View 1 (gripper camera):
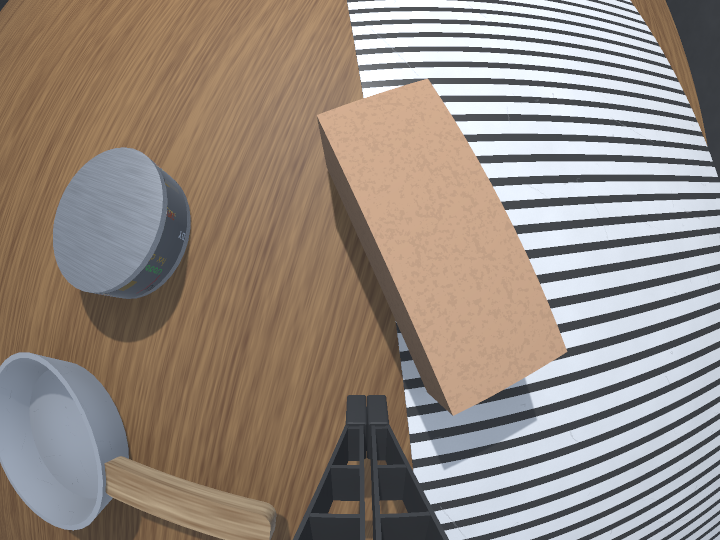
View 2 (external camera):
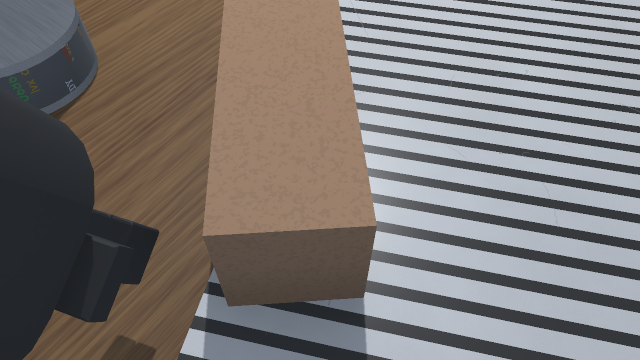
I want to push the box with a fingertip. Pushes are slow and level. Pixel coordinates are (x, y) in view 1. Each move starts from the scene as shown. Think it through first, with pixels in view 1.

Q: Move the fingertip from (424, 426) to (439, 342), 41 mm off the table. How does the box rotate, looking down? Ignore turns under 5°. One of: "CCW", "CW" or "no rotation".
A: Center of mass: (432, 243)
Looking along the push, its line passes 8 mm right of the center of mass.
Pushing on the right turns it counterclockwise.
Answer: CCW

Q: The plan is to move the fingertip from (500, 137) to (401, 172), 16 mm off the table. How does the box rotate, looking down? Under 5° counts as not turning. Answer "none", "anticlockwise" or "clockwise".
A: Center of mass: (432, 243)
Looking along the push, its line passes 43 mm right of the center of mass.
Pushing on the right turns it counterclockwise.
Answer: anticlockwise
